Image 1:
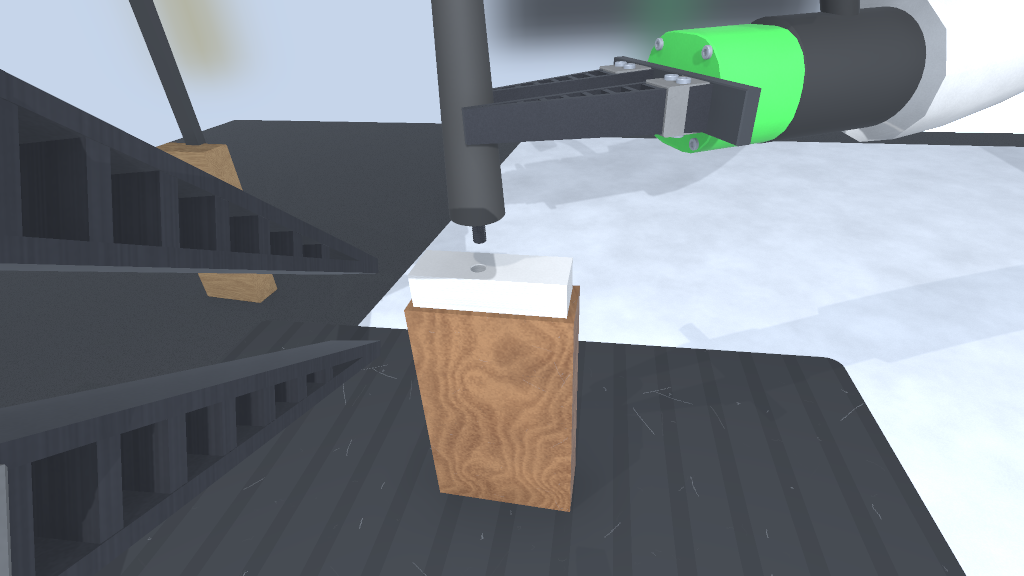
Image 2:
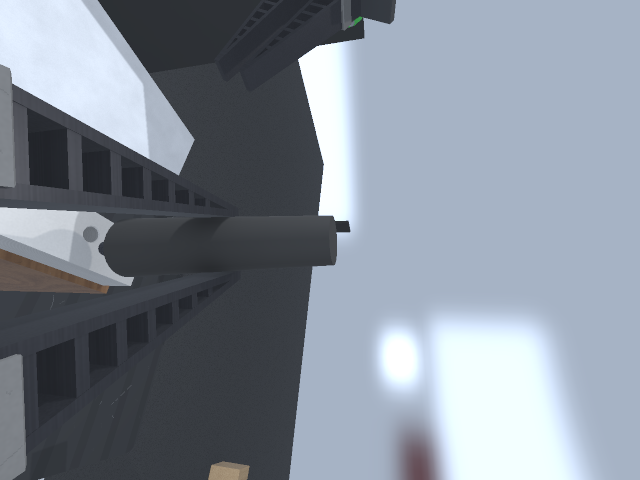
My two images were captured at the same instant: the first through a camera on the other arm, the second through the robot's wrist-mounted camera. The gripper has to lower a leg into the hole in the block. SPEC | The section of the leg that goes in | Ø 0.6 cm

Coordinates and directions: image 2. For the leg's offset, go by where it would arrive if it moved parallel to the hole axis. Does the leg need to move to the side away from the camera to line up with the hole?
Yes
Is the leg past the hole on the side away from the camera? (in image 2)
No
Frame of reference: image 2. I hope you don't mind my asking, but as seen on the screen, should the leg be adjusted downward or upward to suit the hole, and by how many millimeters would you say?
Upward, 6.1 mm
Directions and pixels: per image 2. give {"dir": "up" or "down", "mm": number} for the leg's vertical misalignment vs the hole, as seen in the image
{"dir": "down", "mm": 6.1}
